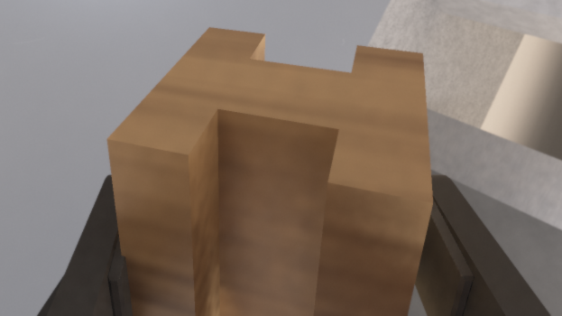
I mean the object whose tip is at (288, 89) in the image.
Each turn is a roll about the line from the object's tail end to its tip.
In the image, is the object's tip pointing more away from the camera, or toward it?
Toward

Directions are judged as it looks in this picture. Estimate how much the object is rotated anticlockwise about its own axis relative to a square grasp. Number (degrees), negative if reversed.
-18

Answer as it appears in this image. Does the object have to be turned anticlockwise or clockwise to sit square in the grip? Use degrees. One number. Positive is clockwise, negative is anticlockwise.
-18

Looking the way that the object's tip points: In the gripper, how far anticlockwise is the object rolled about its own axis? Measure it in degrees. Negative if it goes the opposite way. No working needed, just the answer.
18
